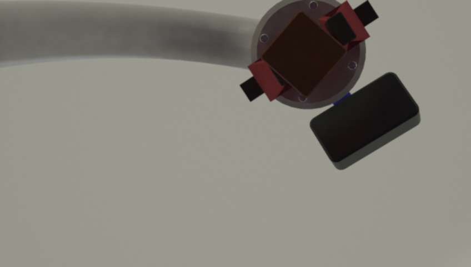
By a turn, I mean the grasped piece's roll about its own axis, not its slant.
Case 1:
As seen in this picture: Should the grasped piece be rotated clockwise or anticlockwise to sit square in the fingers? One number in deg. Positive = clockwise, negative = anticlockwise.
15
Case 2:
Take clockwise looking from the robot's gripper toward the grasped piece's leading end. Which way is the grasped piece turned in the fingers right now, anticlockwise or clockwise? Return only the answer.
clockwise
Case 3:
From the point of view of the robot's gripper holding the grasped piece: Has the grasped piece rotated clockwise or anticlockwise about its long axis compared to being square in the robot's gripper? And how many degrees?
15° clockwise
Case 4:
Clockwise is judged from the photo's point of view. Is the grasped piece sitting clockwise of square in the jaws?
no
